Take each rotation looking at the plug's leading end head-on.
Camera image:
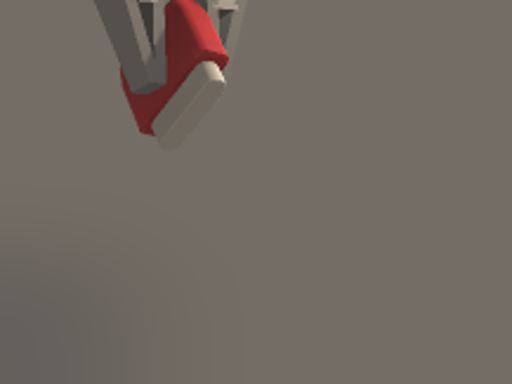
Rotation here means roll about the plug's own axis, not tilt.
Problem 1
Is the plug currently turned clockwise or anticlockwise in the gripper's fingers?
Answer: Clockwise

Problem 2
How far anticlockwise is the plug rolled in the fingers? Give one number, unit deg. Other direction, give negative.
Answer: -11
